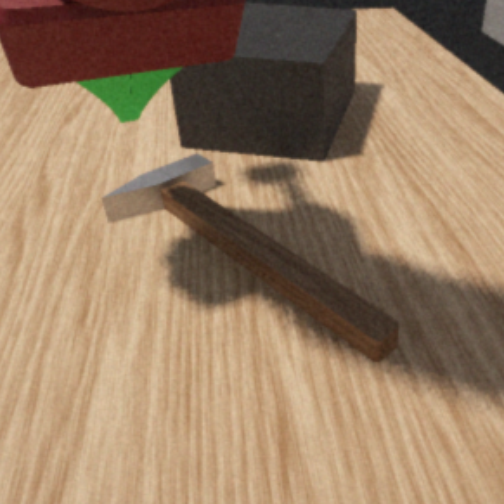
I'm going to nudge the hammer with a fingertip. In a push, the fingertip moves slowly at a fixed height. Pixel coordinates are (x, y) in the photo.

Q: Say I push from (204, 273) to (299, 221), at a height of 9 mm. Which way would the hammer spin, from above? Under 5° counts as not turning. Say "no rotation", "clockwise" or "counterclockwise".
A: counterclockwise
